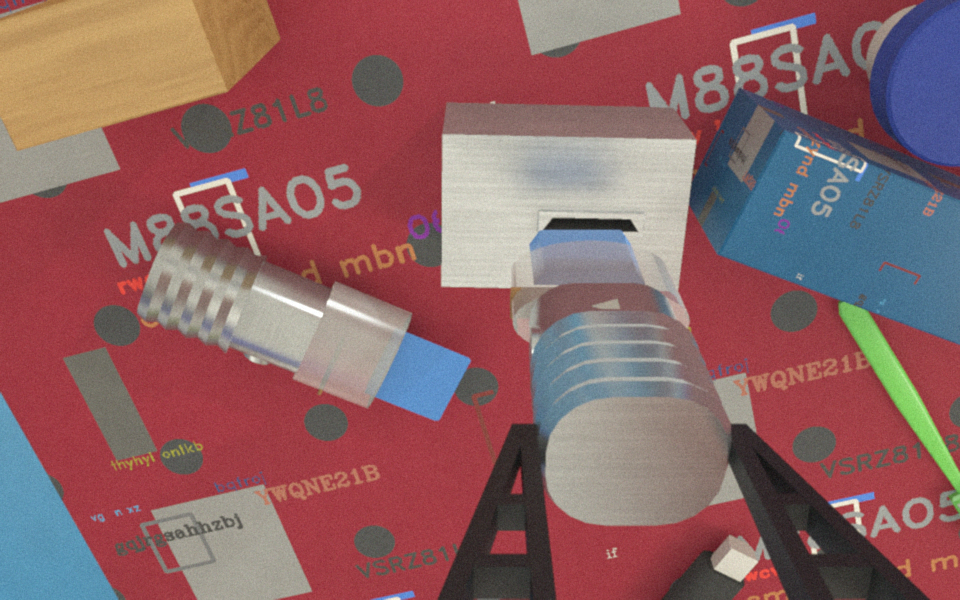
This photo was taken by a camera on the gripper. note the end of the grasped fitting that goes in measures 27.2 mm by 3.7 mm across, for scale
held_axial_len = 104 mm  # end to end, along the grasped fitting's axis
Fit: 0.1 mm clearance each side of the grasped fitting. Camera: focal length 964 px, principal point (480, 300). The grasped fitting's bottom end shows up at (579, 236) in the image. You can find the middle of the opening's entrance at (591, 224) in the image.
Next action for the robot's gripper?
Shift the grasped fitting 3.8 mm to the right and 5.0 mm further from the camera. Then slide it straight in.
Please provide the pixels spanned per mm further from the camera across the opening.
3.2
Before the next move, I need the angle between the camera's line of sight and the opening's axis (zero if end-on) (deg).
22°
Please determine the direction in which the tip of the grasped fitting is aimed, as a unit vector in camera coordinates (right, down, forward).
[0.00, -0.43, 0.90]
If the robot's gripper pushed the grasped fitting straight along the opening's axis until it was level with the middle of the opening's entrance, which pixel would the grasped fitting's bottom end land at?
(573, 212)
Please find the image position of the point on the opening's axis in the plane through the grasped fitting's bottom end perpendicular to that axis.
(598, 249)
